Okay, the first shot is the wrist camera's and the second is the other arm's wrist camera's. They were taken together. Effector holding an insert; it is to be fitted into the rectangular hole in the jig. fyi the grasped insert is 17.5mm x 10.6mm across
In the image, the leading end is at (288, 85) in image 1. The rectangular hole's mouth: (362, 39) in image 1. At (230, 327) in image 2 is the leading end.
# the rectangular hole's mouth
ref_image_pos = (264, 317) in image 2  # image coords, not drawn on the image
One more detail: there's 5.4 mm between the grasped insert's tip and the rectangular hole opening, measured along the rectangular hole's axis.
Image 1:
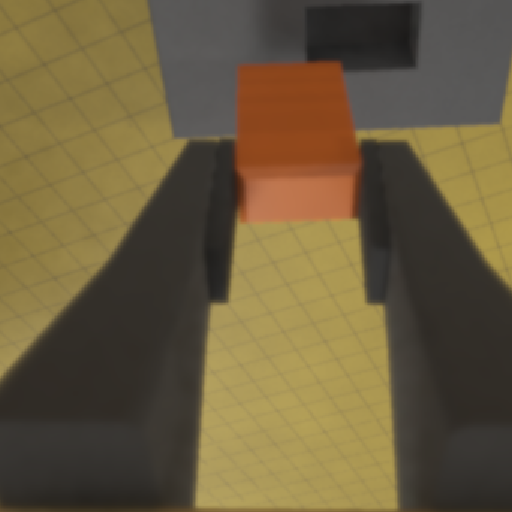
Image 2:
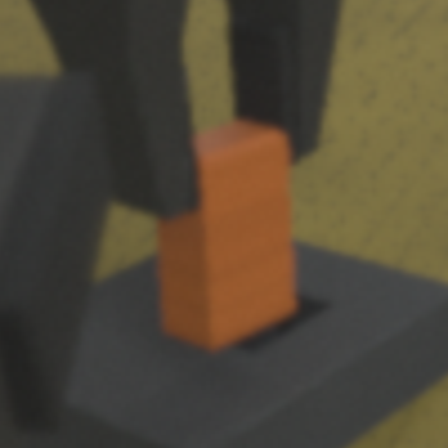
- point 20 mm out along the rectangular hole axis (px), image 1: (374, 102)
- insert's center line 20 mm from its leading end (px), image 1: (295, 154)
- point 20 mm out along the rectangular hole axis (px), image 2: (255, 203)
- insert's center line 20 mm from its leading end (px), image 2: (223, 204)
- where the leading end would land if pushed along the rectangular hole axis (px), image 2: (233, 359)
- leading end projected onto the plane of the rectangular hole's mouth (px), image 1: (288, 69)

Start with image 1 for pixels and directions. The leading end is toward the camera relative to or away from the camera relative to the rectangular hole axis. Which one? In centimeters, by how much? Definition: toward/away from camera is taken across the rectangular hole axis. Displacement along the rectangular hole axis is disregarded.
0.46 cm away

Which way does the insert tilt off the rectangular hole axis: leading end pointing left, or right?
left

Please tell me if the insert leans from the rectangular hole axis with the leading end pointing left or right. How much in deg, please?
2 degrees left

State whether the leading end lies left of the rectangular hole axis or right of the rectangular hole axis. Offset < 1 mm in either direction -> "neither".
left

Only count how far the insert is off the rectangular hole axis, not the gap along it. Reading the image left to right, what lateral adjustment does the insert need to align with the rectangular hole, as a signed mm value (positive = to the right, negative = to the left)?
+13.8 mm

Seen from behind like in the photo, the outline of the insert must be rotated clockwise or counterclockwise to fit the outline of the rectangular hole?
counterclockwise

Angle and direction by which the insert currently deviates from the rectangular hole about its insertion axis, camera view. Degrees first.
2° clockwise

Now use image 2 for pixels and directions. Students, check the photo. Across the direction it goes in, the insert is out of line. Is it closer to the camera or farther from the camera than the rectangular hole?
Closer

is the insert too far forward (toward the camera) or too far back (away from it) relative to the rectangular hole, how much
too far forward, 13.5 mm

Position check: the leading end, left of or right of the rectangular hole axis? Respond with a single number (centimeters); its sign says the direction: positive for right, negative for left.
-0.54

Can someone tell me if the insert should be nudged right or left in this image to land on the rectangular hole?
It should be nudged right.
